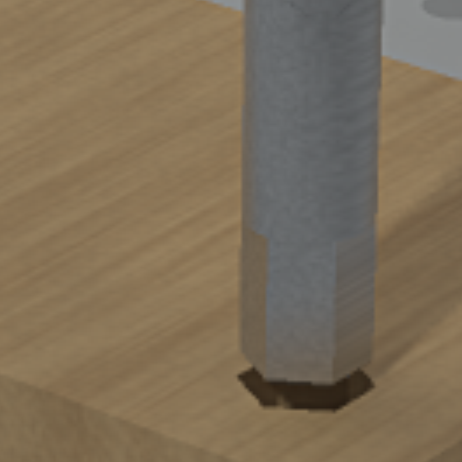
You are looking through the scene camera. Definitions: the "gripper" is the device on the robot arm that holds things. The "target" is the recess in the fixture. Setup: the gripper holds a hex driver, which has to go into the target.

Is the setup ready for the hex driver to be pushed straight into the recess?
Yes. It's lined up and straight, so slide it straight in.
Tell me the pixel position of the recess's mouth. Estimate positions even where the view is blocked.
x=306, y=381
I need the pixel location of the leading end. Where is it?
x=305, y=362
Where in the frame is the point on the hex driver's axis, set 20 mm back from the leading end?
x=312, y=62
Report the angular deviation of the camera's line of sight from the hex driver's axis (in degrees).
63°
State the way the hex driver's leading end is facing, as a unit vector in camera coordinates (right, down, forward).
[0.02, 0.88, 0.48]
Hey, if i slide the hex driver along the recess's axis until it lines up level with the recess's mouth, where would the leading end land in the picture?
x=305, y=382
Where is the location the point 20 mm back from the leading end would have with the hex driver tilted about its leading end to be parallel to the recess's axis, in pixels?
x=312, y=62
